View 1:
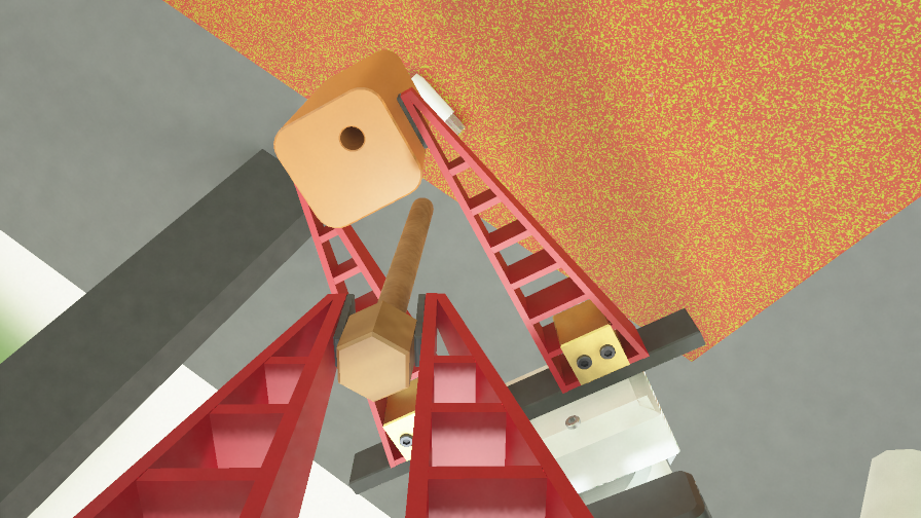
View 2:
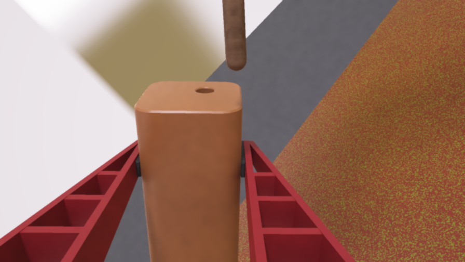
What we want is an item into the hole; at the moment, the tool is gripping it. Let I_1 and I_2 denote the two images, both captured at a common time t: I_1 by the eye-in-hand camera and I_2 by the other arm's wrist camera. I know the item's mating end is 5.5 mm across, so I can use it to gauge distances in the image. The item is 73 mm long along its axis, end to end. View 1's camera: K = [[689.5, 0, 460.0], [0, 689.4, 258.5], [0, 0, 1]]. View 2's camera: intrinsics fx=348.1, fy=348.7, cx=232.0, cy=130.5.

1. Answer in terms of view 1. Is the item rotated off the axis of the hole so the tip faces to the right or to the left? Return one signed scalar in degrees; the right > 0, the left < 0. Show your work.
Tip at (423, 204)
50 mm back along its center line: (394, 298)
If it were straight, that would be at (414, 297)
The difference has a component of 18.4 px to the left
At about 5.42 px/mm, that's 18.4 / 5.42 = 3.4 mm
Its back end leans asin(3.4 / 50) = 4° that way, so its tip points to the right
Final answer: 4
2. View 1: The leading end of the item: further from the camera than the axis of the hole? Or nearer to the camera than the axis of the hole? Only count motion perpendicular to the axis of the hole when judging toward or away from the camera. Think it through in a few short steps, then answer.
View 1: tip at (423, 204), hole at (352, 138)
View 2: tip at (236, 70), hole at (205, 90)
Let g be the gap along the axis, d the offset away from view 1's camera, and s the offset to the right in view 1
s ≈ 21.8 mm
In view 1 it looks 6.2 mm out along the axis: 0.28 g + 0.94 d - 0.2 s = 6.2
In view 2 it looks 5.1 mm out along the axis: 0.96 g - 0.19 d - 0.22 s = 5.1
Solving: g = 11.8 mm, d = 7.7 mm
Final answer: Further
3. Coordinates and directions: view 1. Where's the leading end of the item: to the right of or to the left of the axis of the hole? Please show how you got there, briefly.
Tip at (423, 204), hole at (352, 138)
Gap along the axis ≈ 12.0 mm
Pushed straight in, it lands at (425, 189)
Its miss has a component of 84.1 px to the right
Scale that way ≈ 3.85 px/mm
Offset = 84.1 / 3.85 = 21.8 mm
Final answer: Right
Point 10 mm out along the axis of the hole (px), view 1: (346, 149)
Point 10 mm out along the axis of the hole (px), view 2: (204, 60)
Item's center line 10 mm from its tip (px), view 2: (234, 31)
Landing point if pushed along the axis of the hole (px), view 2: (235, 112)
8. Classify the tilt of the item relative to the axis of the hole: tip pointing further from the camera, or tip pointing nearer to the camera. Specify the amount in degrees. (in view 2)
Nearer, 2°
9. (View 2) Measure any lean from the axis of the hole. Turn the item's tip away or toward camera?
away
